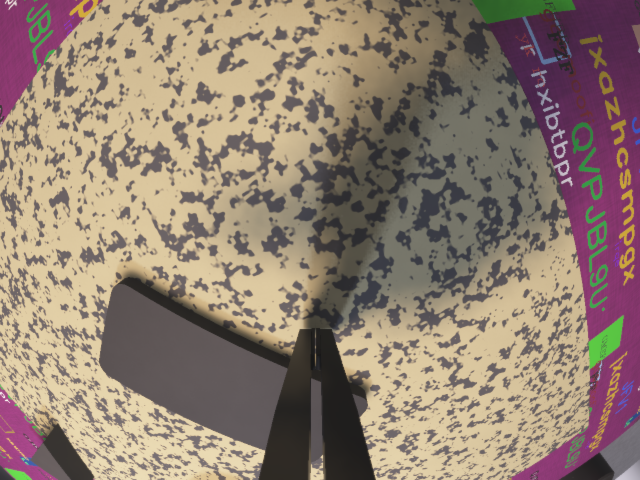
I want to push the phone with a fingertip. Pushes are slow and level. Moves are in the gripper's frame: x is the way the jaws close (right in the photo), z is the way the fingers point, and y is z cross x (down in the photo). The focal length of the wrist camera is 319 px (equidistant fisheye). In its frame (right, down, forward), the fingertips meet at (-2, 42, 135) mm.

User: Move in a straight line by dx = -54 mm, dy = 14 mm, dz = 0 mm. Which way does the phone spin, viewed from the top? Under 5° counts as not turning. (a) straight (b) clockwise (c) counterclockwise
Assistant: c

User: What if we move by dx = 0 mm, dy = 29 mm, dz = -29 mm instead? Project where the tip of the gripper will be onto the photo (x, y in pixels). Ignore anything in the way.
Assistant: (317, 427)

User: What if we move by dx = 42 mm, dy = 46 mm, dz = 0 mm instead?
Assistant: (396, 402)
